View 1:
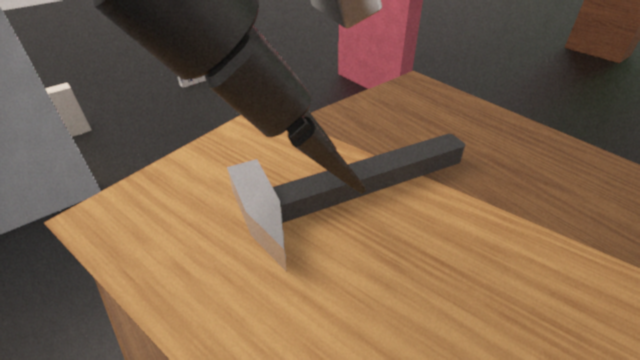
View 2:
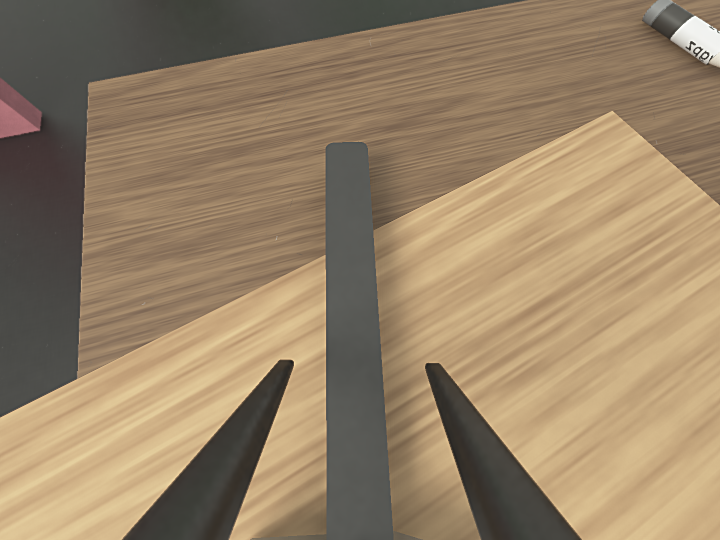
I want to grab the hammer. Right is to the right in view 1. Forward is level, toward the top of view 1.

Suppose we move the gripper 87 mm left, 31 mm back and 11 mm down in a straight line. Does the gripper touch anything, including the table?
Yes
